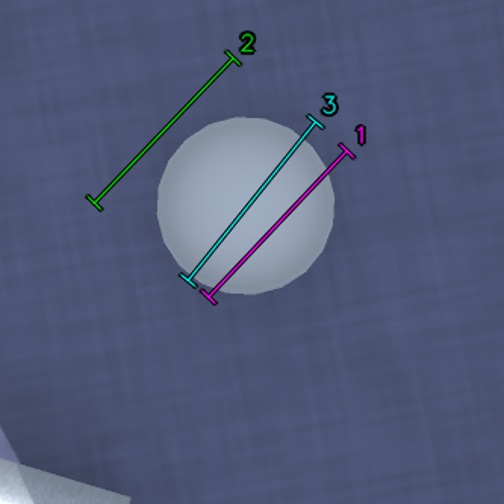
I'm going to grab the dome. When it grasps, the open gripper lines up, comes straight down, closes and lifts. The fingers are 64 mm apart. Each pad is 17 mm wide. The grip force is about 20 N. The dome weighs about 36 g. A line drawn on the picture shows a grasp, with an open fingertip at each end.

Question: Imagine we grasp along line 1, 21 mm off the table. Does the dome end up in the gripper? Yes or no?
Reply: No
